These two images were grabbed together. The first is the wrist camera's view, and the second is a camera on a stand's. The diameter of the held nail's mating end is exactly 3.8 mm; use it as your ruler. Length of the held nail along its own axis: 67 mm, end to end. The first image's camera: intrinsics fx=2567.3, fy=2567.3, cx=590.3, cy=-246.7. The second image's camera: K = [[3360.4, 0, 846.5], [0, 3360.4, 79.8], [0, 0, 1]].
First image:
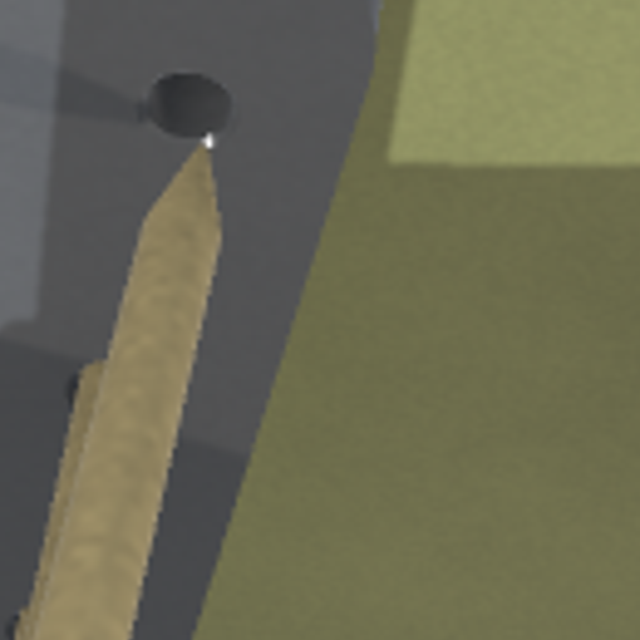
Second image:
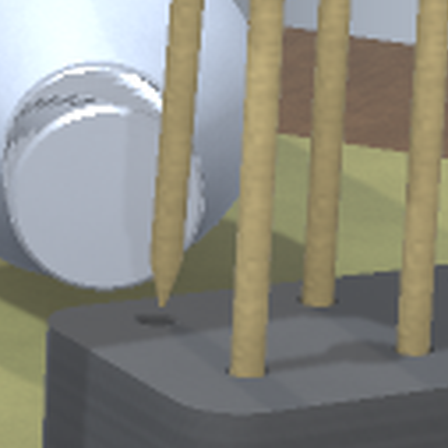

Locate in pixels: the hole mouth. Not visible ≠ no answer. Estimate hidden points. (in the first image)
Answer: (188, 111)

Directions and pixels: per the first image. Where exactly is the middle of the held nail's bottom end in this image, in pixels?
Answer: (202, 149)

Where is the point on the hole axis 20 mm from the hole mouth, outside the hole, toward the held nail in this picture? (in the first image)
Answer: (125, 428)

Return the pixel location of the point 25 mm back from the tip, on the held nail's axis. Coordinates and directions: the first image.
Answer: (98, 569)

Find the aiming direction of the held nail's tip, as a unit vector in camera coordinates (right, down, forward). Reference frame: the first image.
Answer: [0.05, -0.57, 0.82]

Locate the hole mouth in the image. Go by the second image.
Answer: (155, 319)

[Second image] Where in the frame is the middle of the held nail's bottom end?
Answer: (162, 307)

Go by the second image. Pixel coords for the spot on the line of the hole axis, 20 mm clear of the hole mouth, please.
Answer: (163, 150)

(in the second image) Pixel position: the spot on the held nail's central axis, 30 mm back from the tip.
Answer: (182, 55)

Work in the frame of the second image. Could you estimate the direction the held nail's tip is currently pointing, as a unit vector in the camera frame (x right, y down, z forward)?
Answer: [-0.12, 0.97, 0.22]

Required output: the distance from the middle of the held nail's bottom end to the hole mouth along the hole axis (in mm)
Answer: 1 mm

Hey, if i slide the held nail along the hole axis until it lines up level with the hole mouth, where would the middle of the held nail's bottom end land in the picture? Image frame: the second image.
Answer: (161, 315)

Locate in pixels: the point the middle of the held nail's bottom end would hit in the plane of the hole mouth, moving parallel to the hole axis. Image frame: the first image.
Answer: (205, 134)

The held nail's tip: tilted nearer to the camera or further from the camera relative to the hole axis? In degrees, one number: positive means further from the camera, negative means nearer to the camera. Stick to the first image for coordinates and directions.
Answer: -1

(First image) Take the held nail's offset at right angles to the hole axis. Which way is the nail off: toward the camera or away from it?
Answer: Away from the camera, 1 mm.

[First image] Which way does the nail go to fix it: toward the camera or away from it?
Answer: Toward the camera, 1 mm.

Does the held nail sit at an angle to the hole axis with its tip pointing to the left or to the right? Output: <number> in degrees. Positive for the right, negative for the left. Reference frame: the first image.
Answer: 2

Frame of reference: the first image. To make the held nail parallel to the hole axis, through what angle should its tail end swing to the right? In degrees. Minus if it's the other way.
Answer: 2

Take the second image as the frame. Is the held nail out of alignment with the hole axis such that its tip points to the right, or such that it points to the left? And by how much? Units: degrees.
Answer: left, 2 deg

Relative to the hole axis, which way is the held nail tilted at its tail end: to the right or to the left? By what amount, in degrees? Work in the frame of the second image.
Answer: right, 2 deg

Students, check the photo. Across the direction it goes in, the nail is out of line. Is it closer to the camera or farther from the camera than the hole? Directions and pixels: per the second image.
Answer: Farther

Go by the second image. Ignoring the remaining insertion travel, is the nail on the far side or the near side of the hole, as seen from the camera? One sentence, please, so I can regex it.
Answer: It is on the far side.
